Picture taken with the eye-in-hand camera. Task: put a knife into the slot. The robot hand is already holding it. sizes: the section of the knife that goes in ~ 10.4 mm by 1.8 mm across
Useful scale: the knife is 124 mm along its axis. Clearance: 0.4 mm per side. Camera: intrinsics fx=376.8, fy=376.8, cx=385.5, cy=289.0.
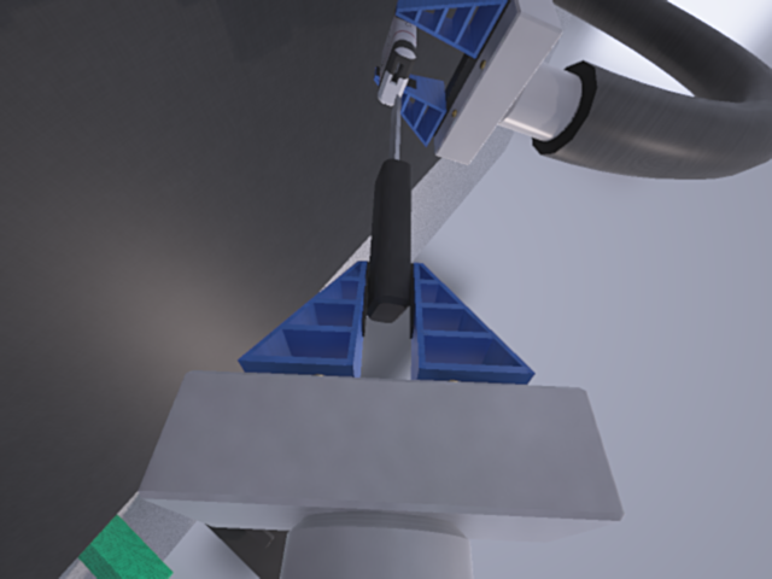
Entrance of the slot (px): (396, 74)
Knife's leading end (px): (396, 96)
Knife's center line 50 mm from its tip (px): (393, 165)
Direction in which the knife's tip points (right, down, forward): [0.04, -0.88, 0.48]
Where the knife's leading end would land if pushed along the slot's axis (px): (398, 71)
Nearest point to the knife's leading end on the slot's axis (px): (395, 99)
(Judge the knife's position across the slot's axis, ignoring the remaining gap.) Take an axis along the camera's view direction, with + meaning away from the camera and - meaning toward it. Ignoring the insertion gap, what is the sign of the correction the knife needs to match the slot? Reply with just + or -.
+
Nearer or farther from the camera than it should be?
nearer
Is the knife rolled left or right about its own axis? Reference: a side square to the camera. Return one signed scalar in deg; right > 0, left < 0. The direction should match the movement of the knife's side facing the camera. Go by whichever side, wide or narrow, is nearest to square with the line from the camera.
16.5
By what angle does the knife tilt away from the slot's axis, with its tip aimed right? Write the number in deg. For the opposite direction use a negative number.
-0.6
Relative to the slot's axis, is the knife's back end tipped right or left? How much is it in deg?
Right, 0.6°
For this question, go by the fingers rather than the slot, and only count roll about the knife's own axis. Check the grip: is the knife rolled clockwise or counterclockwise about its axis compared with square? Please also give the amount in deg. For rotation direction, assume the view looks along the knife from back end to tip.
Clockwise, 16.7°
